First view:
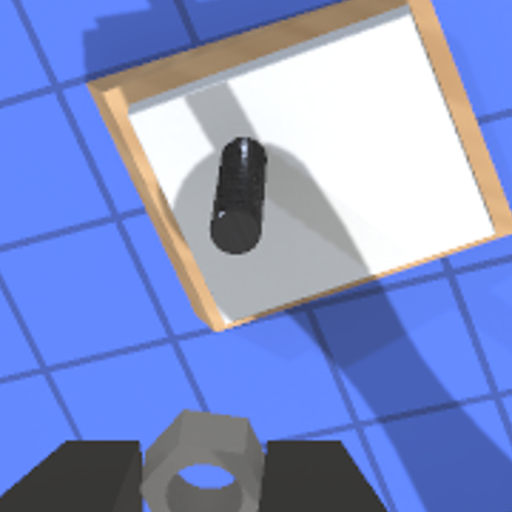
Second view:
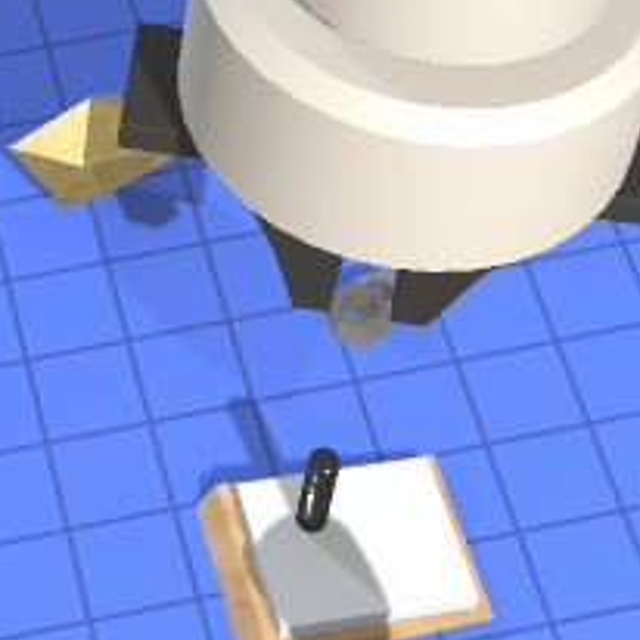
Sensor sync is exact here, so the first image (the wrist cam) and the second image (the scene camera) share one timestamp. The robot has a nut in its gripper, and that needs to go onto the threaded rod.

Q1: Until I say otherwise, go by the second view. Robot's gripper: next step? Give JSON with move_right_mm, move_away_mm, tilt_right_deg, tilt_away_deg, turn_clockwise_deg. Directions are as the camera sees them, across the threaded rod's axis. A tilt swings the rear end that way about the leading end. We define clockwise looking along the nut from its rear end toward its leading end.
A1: {"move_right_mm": 0.0, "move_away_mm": -0.1, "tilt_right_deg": 0, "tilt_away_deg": 0, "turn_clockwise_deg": 0}
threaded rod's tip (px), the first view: (235, 233)
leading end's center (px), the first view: (209, 457)
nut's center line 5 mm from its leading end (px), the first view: (204, 496)
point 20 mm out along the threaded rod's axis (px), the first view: (224, 332)
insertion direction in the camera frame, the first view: [0.02, -0.33, 0.94]
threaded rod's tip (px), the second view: (325, 459)
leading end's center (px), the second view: (356, 324)
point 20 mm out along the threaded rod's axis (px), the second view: (340, 392)
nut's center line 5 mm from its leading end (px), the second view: (360, 306)
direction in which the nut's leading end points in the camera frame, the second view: [-0.09, 0.67, 0.74]
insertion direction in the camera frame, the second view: [-0.09, 0.67, 0.74]
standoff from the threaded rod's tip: 39.3 mm
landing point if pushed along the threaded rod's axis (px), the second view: (324, 459)
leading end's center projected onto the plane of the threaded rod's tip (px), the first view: (235, 232)

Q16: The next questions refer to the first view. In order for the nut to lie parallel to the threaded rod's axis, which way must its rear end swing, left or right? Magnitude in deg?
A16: 0 degrees
